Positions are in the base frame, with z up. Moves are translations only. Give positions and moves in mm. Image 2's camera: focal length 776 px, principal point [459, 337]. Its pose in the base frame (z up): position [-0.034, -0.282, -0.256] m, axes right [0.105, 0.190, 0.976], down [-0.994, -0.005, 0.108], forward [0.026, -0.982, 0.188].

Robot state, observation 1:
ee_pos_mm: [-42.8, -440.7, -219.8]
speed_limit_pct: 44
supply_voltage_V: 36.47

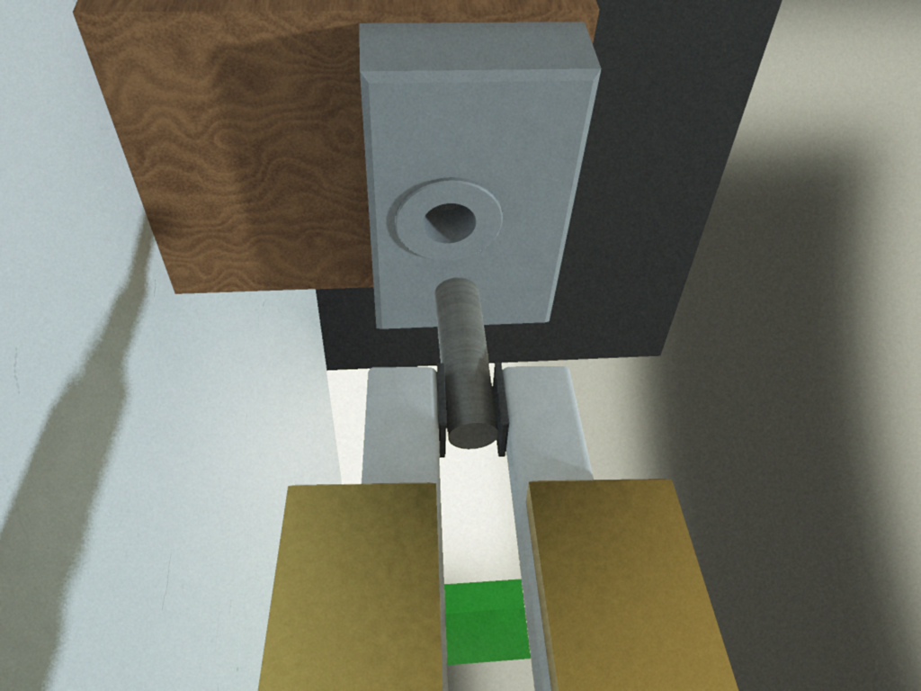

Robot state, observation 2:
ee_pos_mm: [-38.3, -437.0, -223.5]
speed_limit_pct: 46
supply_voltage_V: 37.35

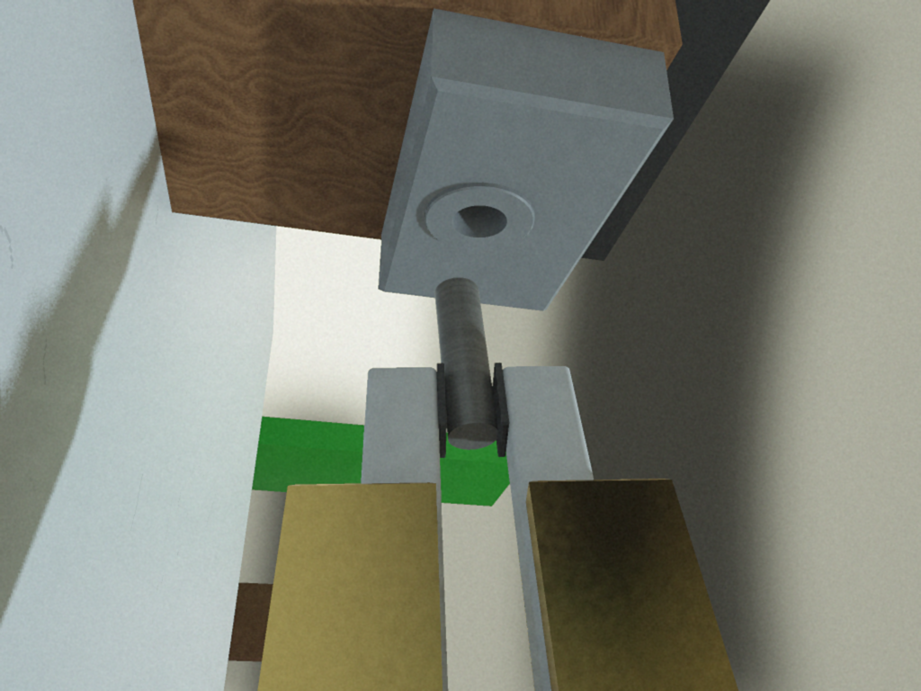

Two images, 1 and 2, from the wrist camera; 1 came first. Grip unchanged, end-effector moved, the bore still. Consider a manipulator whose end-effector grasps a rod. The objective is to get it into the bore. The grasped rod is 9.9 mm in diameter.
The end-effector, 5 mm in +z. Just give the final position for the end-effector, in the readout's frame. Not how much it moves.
[-38.3, -437.0, -218.5]
